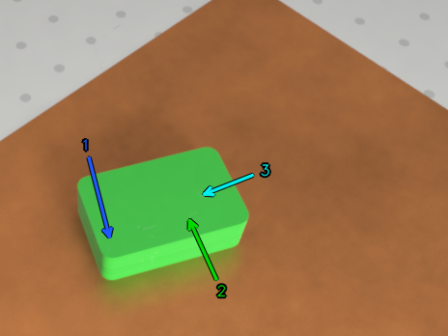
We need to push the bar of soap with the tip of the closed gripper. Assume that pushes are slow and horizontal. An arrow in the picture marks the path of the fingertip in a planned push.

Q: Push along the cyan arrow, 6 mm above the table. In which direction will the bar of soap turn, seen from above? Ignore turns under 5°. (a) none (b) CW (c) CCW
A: a
